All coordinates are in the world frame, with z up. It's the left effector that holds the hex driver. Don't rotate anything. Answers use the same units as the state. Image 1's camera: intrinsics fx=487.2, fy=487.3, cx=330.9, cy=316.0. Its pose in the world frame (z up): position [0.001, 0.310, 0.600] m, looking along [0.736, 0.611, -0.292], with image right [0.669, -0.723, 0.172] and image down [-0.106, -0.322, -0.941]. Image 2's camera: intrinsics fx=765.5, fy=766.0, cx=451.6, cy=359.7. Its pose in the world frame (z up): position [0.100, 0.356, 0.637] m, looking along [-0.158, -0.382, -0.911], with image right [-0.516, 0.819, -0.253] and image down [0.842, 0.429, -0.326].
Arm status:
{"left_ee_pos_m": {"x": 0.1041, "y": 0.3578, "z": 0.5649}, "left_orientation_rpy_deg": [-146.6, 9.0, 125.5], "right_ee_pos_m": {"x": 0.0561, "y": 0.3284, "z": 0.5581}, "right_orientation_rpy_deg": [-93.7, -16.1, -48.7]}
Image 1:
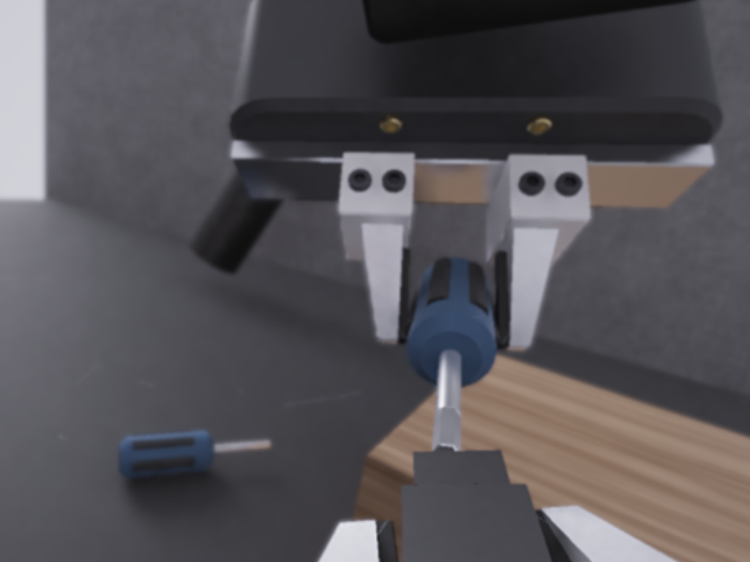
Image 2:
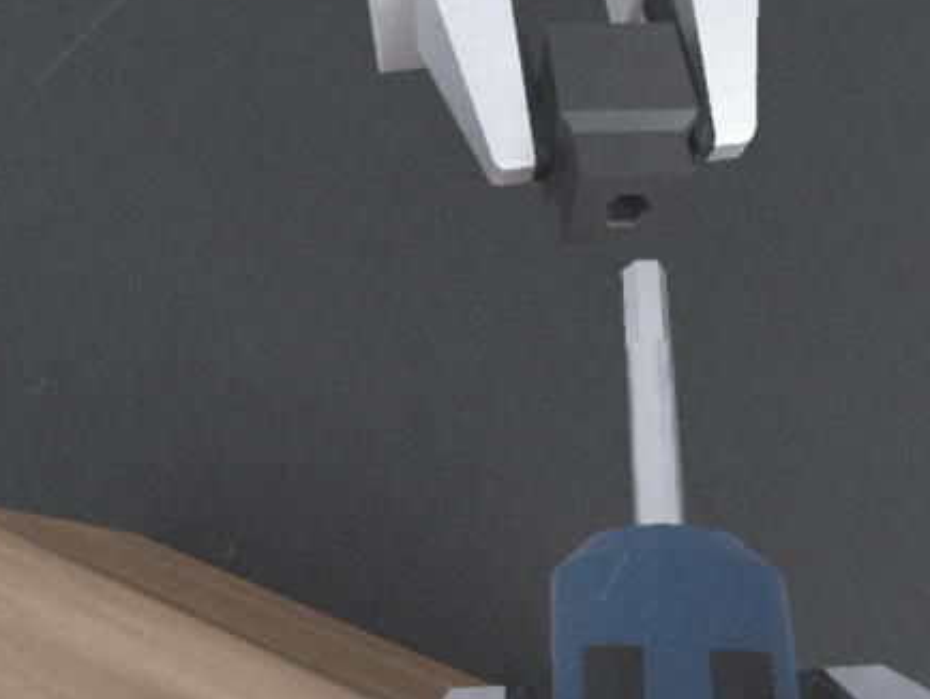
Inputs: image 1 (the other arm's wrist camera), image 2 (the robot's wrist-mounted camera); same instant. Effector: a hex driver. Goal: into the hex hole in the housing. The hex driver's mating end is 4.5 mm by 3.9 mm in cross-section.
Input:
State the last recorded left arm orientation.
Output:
[-146.6, 9.0, 125.5]
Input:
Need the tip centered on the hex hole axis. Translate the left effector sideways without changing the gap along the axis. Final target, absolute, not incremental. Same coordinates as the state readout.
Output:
{"x": 0.1043, "y": 0.3571, "z": 0.5663}
